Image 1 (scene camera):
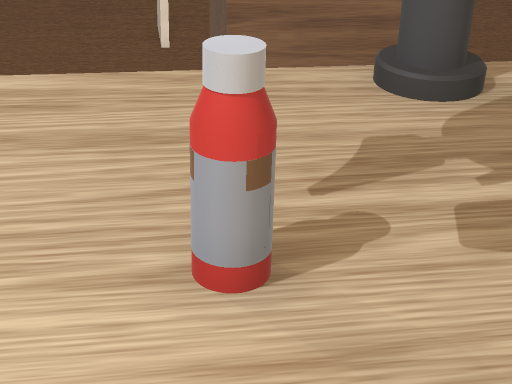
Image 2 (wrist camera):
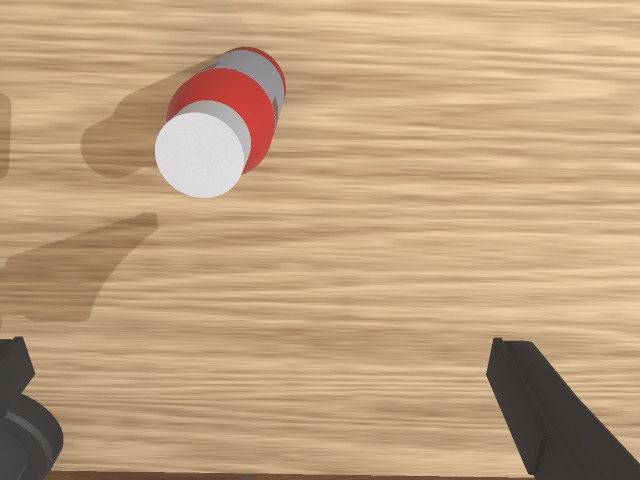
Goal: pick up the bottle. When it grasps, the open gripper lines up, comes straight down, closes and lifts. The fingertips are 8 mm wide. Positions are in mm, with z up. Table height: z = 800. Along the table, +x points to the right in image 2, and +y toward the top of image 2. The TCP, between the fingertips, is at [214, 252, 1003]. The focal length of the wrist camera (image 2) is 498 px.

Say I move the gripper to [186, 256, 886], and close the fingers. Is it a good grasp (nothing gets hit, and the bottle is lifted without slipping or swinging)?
Yes.
